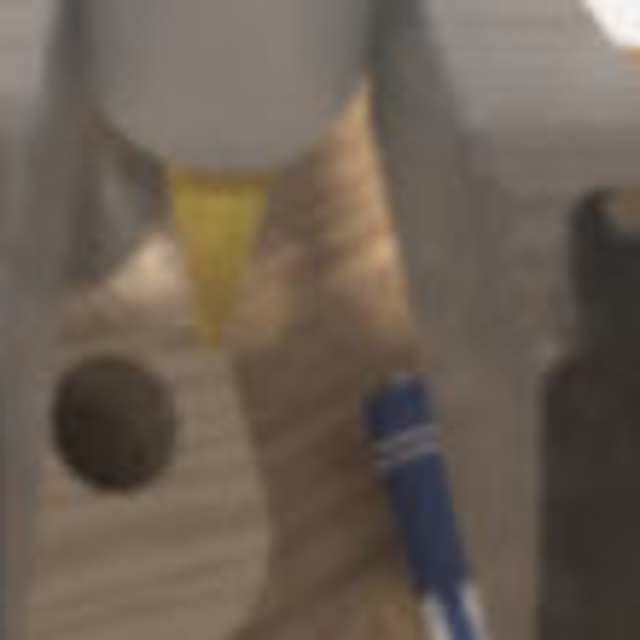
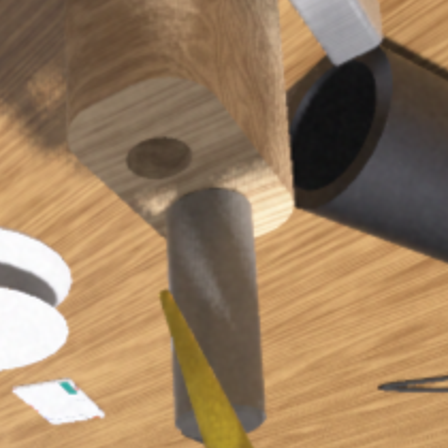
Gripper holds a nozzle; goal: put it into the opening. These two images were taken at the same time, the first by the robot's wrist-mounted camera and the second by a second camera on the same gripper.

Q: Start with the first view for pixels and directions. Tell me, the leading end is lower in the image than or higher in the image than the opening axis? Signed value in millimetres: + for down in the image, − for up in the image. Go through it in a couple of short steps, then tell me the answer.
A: Leading end at [213, 339], opening at [113, 421]
Gap along the axis ≈ 30.0 mm
Pushed straight in, it lands at [110, 450]
Its miss has a component of 29.6 px down in the image
Scale that way ≈ 11.05 px/mm
Offset = 29.6 / 11.05 = 2.7 mm
Final answer: 2.7

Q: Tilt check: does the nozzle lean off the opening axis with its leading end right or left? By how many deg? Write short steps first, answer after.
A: Leading end at [213, 339]
50 mm back along its center line: [224, 34]
If it were straight, that would be at [460, 73]
The difference has a component of 223.1 px left
At about 14.36 px/mm, that's 223.1 / 14.36 = 15.5 mm
Its tail end leans asin(15.5 / 50) = 18° that way, so its leading end points right
Final answer: Right, 18 deg

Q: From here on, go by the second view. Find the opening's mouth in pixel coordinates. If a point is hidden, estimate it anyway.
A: [159, 158]

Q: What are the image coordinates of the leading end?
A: [163, 292]

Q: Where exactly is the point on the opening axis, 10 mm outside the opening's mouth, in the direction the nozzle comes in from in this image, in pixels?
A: [161, 204]

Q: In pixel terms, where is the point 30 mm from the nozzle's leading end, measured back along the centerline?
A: [222, 432]

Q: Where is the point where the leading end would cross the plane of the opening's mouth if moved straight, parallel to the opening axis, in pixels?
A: [157, 150]
